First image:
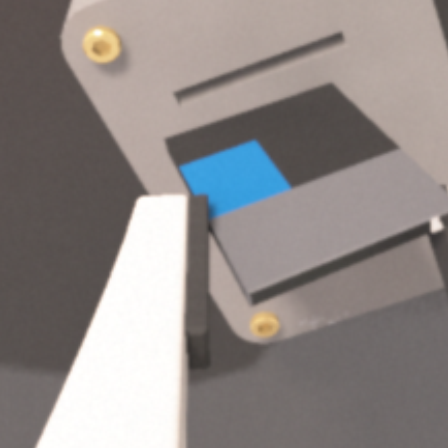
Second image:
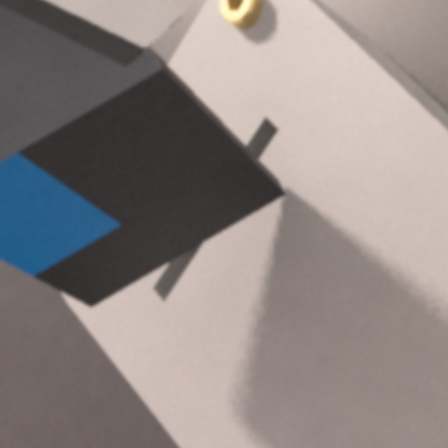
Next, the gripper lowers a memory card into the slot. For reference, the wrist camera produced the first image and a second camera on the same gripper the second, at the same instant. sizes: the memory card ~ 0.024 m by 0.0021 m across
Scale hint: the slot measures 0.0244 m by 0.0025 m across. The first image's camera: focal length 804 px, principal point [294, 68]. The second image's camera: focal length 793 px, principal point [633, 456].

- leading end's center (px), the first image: [251, 115]
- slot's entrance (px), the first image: [259, 69]
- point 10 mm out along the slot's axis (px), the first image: [264, 112]
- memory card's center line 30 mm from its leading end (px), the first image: [351, 244]
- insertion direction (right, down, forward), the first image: [-0.10, -0.53, 0.84]
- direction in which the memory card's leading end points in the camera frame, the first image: [-0.39, -0.39, 0.84]
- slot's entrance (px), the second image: [213, 211]
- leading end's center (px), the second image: [186, 244]
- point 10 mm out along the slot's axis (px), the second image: [130, 183]
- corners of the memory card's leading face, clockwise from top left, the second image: [86, 293], [279, 181], [287, 195], [92, 308]
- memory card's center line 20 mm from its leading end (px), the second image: [27, 126]
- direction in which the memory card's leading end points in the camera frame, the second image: [0.12, 0.23, 0.96]
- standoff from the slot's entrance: 4.1 mm
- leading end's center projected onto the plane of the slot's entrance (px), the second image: [218, 253]
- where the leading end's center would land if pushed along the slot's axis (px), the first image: [249, 98]
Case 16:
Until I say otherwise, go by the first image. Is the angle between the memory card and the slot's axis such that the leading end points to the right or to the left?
left
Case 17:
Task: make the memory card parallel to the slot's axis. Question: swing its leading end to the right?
yes
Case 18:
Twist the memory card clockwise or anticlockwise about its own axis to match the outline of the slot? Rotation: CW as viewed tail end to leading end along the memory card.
anticlockwise
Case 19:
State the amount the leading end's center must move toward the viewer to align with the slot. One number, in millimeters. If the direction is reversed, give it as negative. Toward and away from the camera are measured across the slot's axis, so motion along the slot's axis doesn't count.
4.5
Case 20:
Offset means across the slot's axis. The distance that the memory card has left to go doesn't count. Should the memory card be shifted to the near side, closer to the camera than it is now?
Yes
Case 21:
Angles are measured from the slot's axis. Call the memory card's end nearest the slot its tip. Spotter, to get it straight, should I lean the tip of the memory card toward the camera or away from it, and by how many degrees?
Toward the camera, 6°
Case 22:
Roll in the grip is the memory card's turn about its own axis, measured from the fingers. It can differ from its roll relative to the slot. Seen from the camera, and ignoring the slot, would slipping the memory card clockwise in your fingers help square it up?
Yes
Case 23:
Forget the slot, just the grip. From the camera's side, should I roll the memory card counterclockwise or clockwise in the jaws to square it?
clockwise
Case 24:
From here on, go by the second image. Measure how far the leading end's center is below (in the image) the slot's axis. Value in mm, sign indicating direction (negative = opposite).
4.3
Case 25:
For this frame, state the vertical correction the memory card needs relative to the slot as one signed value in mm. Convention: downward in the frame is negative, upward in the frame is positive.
+4.3 mm
